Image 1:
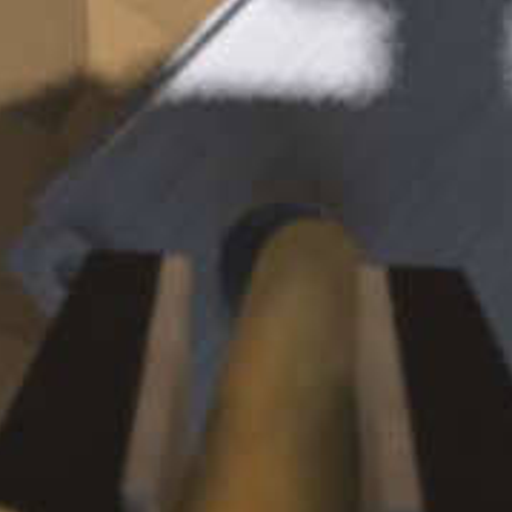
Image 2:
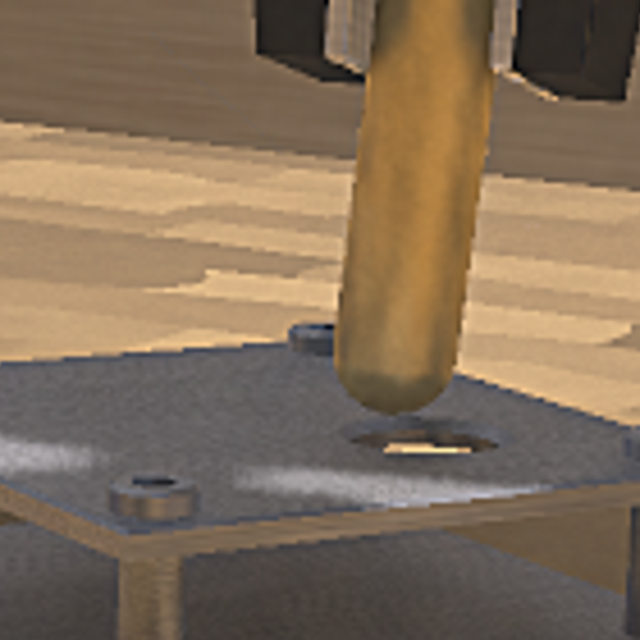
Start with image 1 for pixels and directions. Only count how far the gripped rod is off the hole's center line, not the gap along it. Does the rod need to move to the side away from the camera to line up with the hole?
Yes
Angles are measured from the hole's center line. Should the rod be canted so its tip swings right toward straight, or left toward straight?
Left
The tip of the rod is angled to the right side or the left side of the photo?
It is angled to the right side.
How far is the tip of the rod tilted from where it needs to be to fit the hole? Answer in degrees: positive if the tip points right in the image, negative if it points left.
+6°
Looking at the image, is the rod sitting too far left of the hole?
No
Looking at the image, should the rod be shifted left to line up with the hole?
Yes
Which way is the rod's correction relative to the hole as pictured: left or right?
Left
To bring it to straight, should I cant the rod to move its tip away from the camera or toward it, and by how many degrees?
Tip toward the camera, 3°
